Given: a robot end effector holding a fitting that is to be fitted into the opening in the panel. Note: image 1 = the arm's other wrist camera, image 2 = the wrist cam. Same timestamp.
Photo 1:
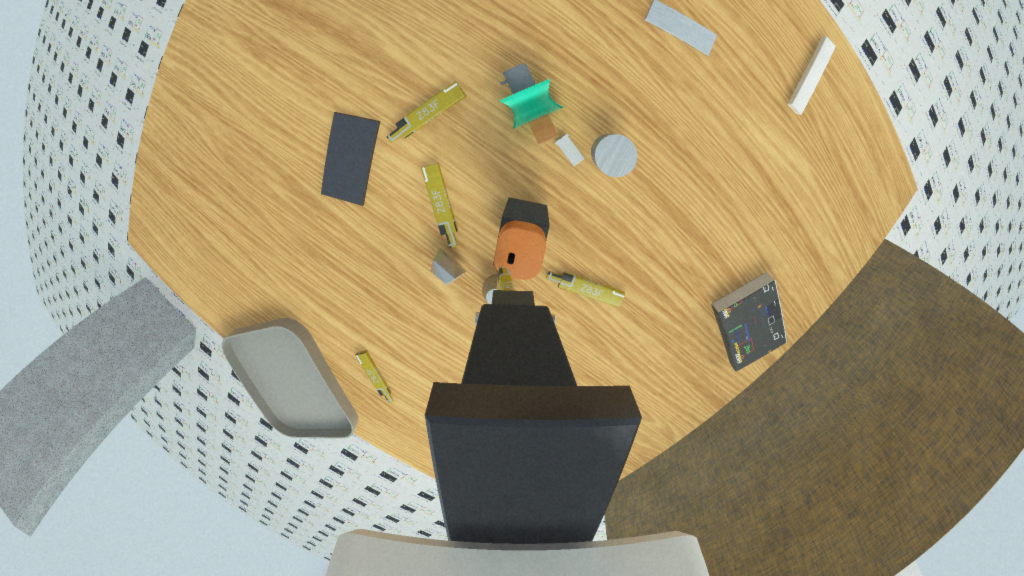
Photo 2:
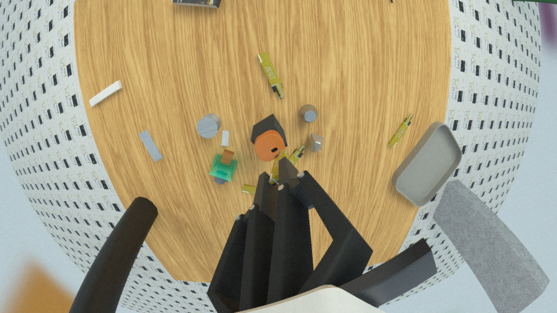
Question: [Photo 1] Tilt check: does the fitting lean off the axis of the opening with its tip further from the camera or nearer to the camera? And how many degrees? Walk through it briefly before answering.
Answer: Tip at (501, 271)
20 mm back along its center line: (504, 284)
If it were straight, that would be at (498, 285)
The difference has a component of 1.6 px nearer to the camera
At about 1.56 px/mm, that's 1.6 / 1.56 = 1.0 mm
Its back end leans asin(1.0 / 20) = 3° that way, so its tip points further from the camera
Answer: 3° further
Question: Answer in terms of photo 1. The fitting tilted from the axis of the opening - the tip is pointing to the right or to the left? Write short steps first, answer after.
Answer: Tip at (501, 271)
20 mm back along its center line: (504, 284)
If it were straight, that would be at (498, 285)
The difference has a component of 5.8 px to the right
At about 1.74 px/mm, that's 5.8 / 1.74 = 3.3 mm
Its back end leans asin(3.3 / 20) = 9° that way, so its tip points to the left
Answer: left
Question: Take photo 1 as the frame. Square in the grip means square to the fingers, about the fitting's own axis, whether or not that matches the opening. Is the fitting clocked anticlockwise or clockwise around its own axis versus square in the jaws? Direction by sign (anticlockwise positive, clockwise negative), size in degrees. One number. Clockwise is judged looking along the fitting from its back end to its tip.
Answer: -4
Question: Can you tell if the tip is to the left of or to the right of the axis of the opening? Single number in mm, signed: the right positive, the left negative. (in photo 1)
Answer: -4.5
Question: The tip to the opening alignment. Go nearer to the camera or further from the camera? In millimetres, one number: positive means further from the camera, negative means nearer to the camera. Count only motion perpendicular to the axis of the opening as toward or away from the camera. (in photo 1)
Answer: -7.6
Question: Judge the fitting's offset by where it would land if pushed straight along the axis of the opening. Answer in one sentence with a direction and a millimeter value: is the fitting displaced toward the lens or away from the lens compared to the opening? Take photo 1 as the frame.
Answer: It is displaced 7.6 mm away from the lens.
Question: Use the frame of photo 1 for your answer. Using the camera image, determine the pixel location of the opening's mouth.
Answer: (511, 258)
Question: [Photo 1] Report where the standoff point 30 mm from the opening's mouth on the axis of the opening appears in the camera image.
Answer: (507, 278)
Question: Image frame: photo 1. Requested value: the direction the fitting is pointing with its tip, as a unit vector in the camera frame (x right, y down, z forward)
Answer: [-0.11, -0.42, 0.90]
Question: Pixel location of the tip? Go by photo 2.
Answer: (282, 151)
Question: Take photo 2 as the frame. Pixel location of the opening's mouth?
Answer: (274, 149)
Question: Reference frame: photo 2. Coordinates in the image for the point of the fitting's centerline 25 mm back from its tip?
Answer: (280, 159)
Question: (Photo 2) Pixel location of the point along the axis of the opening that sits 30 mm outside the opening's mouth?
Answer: (275, 161)
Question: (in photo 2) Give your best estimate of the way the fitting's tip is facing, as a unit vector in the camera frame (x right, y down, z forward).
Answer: [0.07, -0.34, 0.94]
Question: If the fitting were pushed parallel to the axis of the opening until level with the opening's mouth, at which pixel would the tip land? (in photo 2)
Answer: (281, 149)
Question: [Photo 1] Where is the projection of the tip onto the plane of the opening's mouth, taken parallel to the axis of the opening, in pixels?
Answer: (501, 267)
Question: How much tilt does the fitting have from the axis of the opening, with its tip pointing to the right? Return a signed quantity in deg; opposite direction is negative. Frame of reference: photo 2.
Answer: 7
